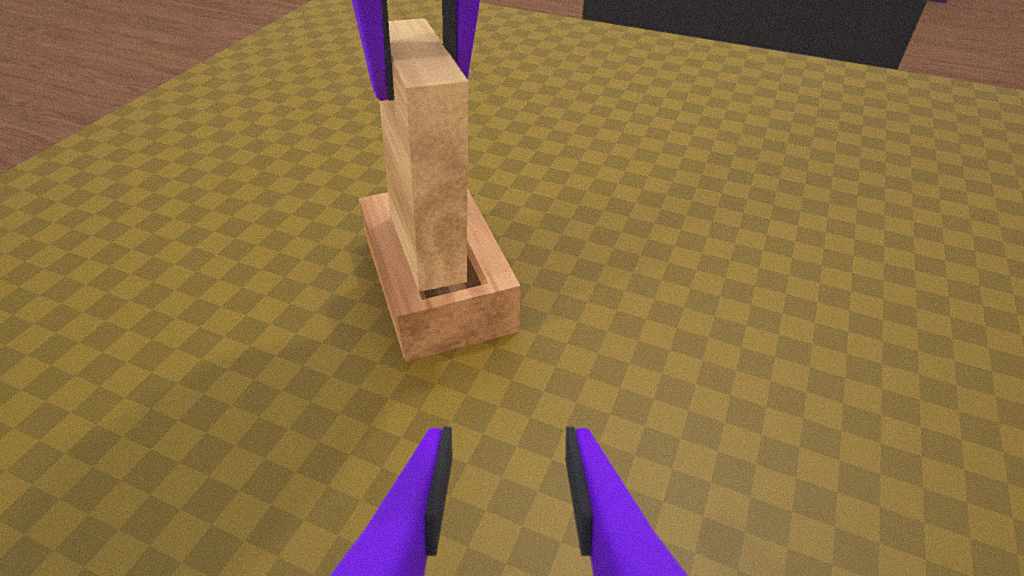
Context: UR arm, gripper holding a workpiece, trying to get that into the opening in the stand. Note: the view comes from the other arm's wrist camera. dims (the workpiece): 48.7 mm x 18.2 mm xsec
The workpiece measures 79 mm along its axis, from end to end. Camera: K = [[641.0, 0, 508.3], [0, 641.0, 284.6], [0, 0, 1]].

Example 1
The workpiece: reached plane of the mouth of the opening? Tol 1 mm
Yes
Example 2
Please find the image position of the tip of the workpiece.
(426, 247)
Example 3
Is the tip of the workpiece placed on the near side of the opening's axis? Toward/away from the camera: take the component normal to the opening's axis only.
Yes
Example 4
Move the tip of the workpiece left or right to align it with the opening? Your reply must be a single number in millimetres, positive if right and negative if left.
4
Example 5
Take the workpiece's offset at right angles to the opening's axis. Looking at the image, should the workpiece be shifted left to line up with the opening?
No
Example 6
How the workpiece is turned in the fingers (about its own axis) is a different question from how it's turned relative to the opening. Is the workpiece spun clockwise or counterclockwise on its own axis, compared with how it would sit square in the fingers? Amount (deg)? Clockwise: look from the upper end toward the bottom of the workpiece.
0°
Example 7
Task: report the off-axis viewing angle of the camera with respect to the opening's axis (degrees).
50°
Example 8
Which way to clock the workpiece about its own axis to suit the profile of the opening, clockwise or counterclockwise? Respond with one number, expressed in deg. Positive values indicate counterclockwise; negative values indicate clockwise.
0
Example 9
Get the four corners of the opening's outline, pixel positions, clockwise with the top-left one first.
(394, 213), (443, 202), (481, 281), (425, 294)
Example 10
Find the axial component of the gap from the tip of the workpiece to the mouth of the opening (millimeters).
1 mm
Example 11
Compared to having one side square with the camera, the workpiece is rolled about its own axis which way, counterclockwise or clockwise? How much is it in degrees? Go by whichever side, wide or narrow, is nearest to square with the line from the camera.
Counterclockwise, 13°
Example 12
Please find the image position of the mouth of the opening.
(435, 245)
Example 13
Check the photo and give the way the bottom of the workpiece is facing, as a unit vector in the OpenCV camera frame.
[-0.05, 0.74, 0.68]
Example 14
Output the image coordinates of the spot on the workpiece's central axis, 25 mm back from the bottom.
(423, 194)
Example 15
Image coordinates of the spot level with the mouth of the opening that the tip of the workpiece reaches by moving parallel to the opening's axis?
(426, 248)
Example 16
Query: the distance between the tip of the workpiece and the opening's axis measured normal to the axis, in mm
4 mm
